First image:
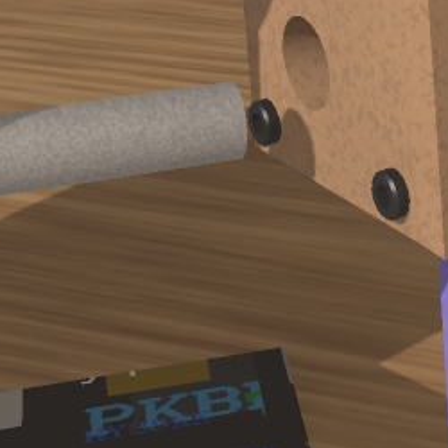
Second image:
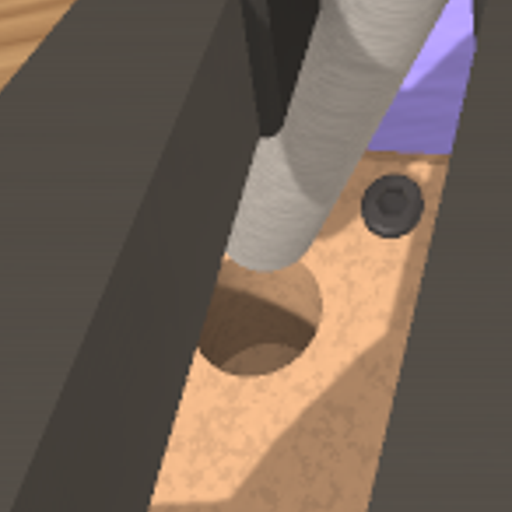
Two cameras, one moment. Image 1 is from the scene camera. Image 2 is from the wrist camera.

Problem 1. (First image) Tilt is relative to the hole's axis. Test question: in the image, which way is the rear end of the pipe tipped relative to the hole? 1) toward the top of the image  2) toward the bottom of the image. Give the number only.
1
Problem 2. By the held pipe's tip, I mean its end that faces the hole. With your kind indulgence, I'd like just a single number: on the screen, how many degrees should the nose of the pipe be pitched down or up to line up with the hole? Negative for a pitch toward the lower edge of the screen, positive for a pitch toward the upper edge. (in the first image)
+7°
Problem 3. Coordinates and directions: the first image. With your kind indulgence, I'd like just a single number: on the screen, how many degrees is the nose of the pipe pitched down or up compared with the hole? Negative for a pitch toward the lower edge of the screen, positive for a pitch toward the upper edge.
-7°
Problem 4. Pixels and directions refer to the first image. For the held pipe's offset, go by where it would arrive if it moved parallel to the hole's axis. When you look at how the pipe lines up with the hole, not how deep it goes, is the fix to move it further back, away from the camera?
No
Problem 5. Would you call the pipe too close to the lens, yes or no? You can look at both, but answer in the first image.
No
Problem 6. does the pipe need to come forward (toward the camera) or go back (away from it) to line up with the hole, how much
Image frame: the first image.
forward, 2 mm
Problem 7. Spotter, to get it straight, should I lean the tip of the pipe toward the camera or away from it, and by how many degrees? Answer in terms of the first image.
Away from the camera, 9°
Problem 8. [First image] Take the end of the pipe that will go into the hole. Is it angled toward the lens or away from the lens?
Toward the lens
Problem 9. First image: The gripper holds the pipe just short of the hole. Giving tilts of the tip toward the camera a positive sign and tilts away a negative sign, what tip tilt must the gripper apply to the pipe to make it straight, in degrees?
-9°
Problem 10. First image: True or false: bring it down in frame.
False
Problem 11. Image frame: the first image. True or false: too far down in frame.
True
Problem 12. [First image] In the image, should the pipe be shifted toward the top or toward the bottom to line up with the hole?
Toward the top
